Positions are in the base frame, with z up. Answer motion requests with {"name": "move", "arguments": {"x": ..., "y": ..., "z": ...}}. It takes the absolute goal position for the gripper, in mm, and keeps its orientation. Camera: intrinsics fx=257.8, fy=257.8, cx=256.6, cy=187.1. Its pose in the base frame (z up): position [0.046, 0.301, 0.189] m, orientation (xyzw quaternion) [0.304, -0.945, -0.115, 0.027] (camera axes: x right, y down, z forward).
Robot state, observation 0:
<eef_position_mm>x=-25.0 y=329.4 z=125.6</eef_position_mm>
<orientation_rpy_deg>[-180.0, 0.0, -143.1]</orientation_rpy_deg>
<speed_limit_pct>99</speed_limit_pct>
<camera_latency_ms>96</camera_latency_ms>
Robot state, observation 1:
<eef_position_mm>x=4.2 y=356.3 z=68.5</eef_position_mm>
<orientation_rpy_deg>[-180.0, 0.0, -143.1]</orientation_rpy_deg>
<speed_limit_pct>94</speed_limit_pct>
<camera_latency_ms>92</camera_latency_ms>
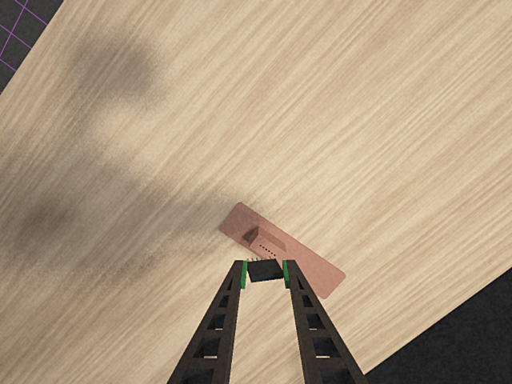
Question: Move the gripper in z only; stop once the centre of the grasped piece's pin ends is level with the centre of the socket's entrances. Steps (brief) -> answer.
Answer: Now at x=4.2 y=356.3 z=68.5
Move by x=0.0 y=0.0 z=-38.9
x: 4.2 + 0.0 = 4.2
y: 356.3 + 0.0 = 356.3
z: 68.5 - 38.9 = 29.6
=> {"name": "move", "arguments": {"x": 4.2, "y": 356.3, "z": 29.6}}

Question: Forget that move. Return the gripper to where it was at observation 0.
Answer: {"name": "move", "arguments": {"x": -25.0, "y": 329.4, "z": 125.6}}

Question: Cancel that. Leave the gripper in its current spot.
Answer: {"name": "move", "arguments": {"x": 4.2, "y": 356.3, "z": 68.5}}
